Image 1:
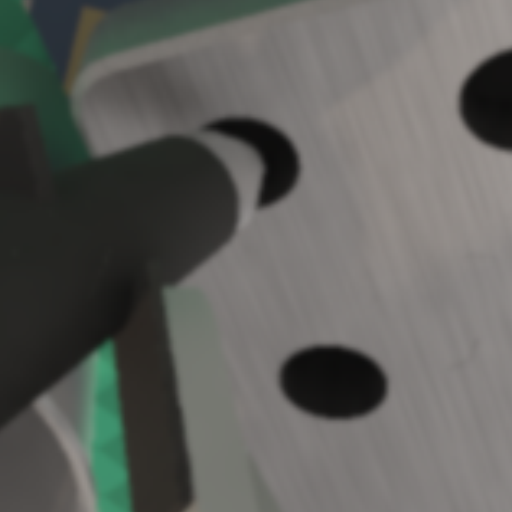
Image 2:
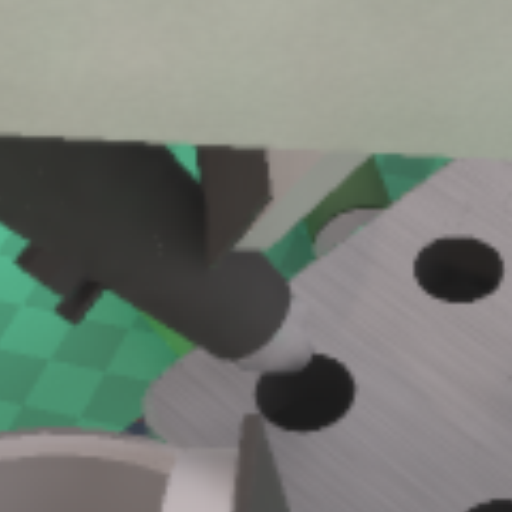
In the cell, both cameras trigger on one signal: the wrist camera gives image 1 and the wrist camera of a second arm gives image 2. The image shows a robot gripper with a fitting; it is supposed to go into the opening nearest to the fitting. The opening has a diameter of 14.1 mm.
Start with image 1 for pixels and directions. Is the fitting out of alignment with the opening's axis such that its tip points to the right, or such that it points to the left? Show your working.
Tip at [241, 164]
30 mm back along its center line: [76, 253]
If it were straight, that would be at [225, 344]
The difference has a component of 157.2 px to the left
At about 10.32 px/mm, that's 157.2 / 10.32 = 15.2 mm
Its rear end leans asin(15.2 / 30) = 30° that way, so its tip points to the right
Answer: Right
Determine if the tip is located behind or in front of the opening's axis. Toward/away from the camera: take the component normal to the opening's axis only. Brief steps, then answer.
Image 1: tip at [241, 164], opening at [240, 164]
Image 2: tip at [296, 356], opening at [305, 391]
Let g be the gap along the axis, d the offset away from image 1's camera, and s the offset to the right in image 1
s ≈ 0.1 mm
In image 1 it looks -0.1 mm out along the axis: 0.58 g + 0.81 d = -0.1
In image 2 it looks 5.0 mm out along the axis: 0.61 g - 0.75 d + 0.24 s = 5.0
Solving: g = 4.3 mm, d = -3.2 mm
Answer: In front
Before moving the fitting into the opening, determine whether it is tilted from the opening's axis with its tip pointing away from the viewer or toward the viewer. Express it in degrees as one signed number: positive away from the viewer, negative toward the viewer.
+11
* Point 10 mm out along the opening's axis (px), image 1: [236, 214]
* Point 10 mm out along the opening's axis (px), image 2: [302, 346]
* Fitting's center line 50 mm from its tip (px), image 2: [48, 147]
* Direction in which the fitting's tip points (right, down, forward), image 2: [0.45, 0.57, 0.69]
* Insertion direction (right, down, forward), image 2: [-0.09, 0.72, 0.69]
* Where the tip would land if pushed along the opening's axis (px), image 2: [298, 375]
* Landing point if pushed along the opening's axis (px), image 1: [243, 143]
